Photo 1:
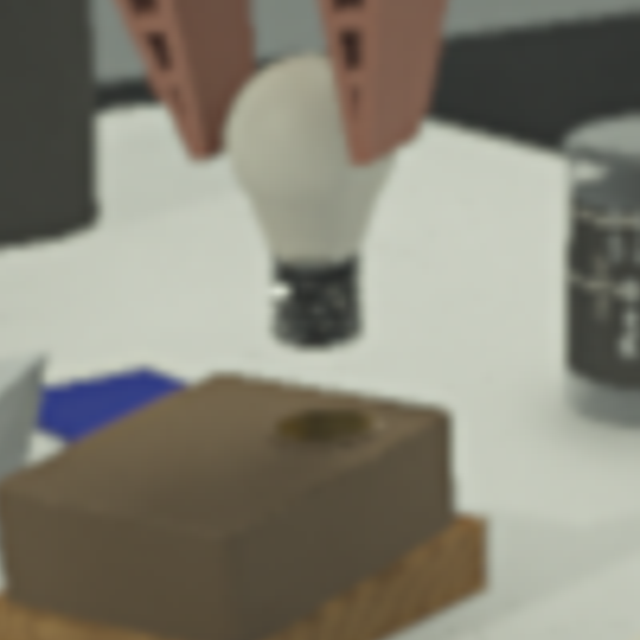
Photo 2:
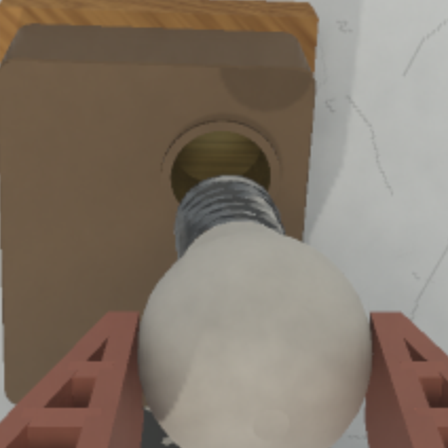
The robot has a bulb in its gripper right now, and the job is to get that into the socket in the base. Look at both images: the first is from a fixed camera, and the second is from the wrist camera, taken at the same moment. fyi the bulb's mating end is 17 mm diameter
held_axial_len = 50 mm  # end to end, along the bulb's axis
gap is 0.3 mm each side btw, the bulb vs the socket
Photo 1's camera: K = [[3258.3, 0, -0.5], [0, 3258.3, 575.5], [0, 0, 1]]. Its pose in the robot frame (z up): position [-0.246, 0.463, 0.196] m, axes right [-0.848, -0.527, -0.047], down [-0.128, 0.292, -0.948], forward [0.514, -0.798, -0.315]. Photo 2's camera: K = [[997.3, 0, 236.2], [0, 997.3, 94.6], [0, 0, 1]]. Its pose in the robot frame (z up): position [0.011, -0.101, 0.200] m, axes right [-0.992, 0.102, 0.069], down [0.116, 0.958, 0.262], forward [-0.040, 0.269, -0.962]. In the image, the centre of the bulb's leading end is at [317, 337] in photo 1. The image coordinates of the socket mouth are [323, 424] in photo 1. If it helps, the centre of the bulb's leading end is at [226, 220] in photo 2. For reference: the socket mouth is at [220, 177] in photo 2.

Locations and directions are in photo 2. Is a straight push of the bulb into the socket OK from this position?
Not yet. Swing the bulb's back end 3° to the left, pivoting on its leading end. Then push it straight in.
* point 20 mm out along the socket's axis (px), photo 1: [316, 318]
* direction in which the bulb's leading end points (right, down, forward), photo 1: [0.06, 0.91, 0.40]
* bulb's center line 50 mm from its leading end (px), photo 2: [270, 423]
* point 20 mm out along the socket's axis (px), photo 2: [227, 230]
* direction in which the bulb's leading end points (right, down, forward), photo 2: [-0.11, -0.34, 0.93]
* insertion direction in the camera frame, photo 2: [-0.07, -0.34, 0.94]
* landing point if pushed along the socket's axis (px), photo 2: [220, 177]
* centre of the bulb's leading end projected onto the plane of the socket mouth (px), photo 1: [323, 424]
